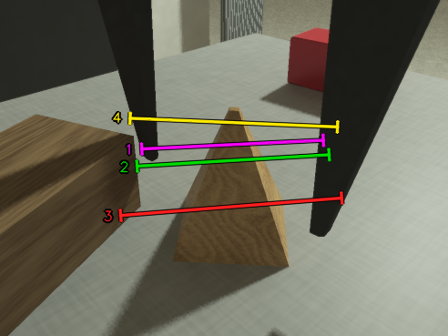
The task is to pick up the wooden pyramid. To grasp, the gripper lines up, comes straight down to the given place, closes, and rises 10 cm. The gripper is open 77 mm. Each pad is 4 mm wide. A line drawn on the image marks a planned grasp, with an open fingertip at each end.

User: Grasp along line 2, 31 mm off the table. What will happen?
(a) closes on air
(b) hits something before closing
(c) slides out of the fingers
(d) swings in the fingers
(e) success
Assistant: e
